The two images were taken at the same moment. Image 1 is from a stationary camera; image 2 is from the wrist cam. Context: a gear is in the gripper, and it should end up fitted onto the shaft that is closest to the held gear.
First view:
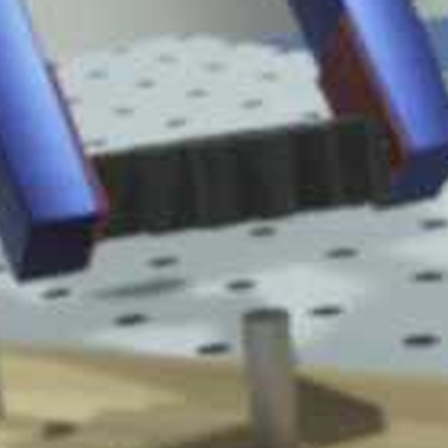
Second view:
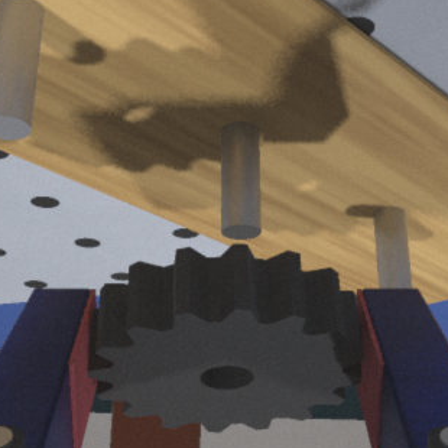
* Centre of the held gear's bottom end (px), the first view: (236, 214)
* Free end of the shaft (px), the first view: (265, 314)
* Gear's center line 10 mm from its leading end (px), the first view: (226, 143)
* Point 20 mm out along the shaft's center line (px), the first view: (253, 178)
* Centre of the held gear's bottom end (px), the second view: (225, 316)
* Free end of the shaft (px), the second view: (241, 232)
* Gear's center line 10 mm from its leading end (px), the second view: (226, 371)
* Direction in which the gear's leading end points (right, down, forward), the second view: [-0.02, -0.77, 0.64]
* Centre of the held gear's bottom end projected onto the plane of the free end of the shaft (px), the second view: (225, 231)
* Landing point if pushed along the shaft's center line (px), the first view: (246, 317)

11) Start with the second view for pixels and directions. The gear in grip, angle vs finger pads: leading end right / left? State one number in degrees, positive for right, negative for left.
-1

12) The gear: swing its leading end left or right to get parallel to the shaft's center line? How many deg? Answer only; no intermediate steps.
1° right

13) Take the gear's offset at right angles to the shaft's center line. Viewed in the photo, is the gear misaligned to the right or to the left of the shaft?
Left

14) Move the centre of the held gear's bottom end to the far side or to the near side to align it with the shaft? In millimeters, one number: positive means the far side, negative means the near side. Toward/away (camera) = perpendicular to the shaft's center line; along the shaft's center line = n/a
0.5

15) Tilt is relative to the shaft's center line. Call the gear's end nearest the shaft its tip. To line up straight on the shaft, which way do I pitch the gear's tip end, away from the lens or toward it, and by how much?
Toward the lens, 11°

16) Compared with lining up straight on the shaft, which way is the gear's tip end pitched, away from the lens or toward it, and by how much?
Away from the lens, 11°
